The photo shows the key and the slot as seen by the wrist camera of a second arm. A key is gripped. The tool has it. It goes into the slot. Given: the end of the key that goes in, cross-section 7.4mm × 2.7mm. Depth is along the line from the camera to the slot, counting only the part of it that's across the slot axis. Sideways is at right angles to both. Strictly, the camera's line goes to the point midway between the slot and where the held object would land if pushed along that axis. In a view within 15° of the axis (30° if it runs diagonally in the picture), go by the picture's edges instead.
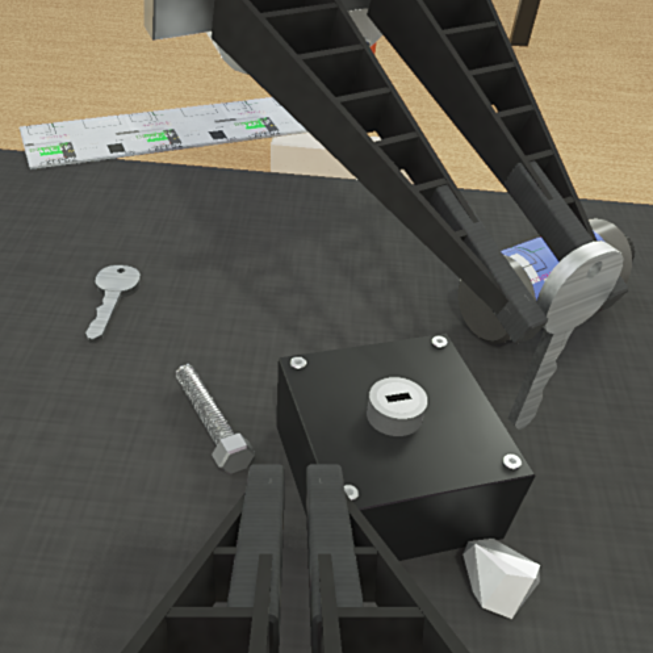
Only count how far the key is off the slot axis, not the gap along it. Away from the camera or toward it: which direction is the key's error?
Toward the camera.
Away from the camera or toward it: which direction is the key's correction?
Away from the camera.
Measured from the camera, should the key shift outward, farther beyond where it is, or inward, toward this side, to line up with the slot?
Outward
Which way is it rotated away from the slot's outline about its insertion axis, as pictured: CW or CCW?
CCW
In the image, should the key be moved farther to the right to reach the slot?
No
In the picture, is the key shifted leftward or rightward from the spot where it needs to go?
It's shifted rightward.
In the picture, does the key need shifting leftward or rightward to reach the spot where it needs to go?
It needs shifting leftward.
